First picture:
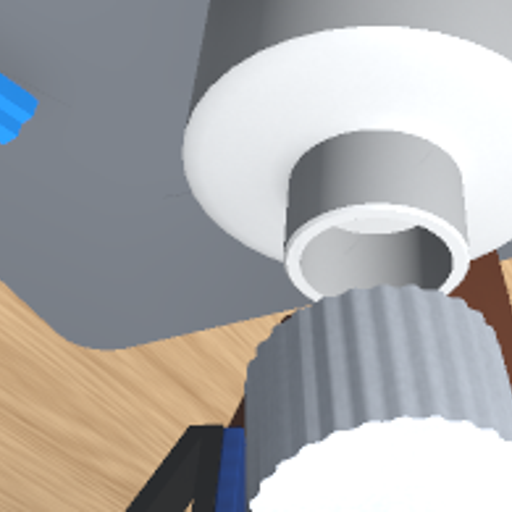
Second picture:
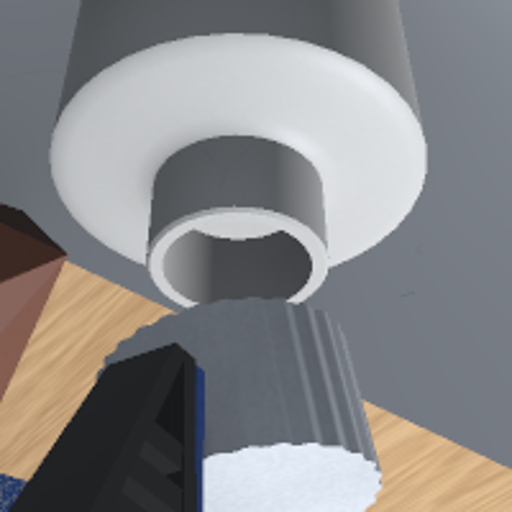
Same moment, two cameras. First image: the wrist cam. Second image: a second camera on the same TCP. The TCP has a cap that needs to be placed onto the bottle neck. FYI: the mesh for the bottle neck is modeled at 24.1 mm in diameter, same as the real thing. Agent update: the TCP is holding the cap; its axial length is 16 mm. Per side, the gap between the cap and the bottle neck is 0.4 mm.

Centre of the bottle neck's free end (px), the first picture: (376, 265)
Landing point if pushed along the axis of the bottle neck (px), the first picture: (373, 272)
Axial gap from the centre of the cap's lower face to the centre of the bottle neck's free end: 13.3 mm
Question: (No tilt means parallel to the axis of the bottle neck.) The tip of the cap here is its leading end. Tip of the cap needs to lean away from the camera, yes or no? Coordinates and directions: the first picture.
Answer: No
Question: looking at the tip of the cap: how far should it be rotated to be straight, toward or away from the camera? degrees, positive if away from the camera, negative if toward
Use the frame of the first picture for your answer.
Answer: -8°
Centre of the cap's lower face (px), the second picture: (222, 368)
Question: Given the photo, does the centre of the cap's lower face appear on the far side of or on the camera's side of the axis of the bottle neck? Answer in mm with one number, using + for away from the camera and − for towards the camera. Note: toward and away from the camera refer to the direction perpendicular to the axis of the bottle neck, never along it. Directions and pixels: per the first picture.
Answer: 1.7
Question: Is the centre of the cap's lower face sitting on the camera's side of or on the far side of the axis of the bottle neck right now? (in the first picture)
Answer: Far side
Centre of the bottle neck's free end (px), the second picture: (237, 267)
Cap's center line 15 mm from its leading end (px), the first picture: (391, 503)
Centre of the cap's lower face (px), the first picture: (374, 374)
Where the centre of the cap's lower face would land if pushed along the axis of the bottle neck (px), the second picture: (224, 270)
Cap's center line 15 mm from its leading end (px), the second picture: (244, 504)
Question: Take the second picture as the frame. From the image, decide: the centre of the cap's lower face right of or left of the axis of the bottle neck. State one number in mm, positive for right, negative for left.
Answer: -1.7
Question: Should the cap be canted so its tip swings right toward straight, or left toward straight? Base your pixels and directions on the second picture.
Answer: Right
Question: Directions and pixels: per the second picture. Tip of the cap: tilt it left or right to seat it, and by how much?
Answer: Right by 10°
